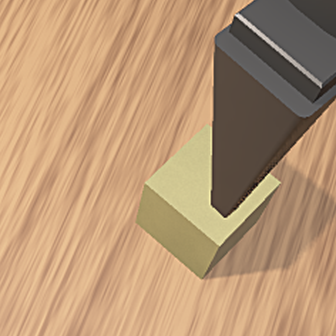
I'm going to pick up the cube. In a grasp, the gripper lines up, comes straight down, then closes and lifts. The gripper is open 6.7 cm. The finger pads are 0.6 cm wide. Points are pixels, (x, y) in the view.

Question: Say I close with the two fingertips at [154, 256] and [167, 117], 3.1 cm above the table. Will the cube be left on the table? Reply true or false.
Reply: true
